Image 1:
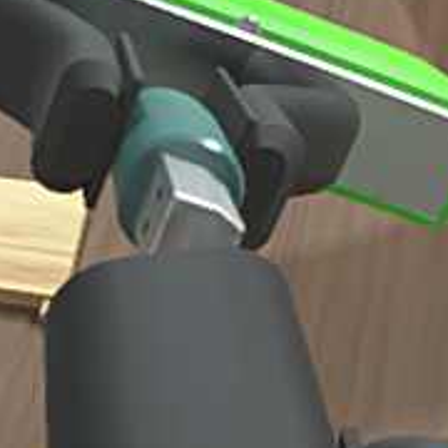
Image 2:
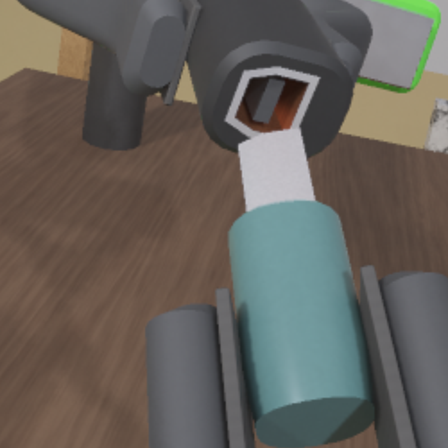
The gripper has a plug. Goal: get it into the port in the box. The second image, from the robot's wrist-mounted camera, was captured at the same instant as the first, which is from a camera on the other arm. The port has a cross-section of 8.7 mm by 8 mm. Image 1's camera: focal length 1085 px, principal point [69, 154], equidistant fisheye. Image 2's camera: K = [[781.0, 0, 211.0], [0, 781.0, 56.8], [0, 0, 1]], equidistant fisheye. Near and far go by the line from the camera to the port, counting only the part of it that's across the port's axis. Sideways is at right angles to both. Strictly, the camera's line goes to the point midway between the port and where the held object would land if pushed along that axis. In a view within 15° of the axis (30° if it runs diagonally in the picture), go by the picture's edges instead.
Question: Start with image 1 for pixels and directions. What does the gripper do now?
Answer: Tilt the plug's rear end 2 deg right and 15 deg towards the camera, pivoting on its tip. Turn it 28 deg clockwise, as seen from its rear end. Move the plug 1.9 mm left and 1.2 mm towards the camera. Then guide it straight in.
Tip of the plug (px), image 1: [196, 245]
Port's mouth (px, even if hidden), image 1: [188, 320]
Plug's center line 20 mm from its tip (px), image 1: [172, 175]
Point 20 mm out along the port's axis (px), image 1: [162, 183]
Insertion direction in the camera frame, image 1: [0.03, 0.53, -0.85]
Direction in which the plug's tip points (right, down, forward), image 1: [0.02, 0.30, -0.96]
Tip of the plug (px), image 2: [271, 154]
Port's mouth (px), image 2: [270, 104]
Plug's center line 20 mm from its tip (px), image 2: [295, 297]
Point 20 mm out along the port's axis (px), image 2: [307, 193]
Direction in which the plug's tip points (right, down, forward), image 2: [-0.07, -0.65, 0.76]
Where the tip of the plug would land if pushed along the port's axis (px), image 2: [253, 108]
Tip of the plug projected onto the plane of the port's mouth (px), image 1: [213, 326]
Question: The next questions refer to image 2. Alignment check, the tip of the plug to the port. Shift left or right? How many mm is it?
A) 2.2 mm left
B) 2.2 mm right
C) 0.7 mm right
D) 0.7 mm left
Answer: B
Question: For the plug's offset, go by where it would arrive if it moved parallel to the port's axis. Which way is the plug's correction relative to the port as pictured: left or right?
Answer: Right
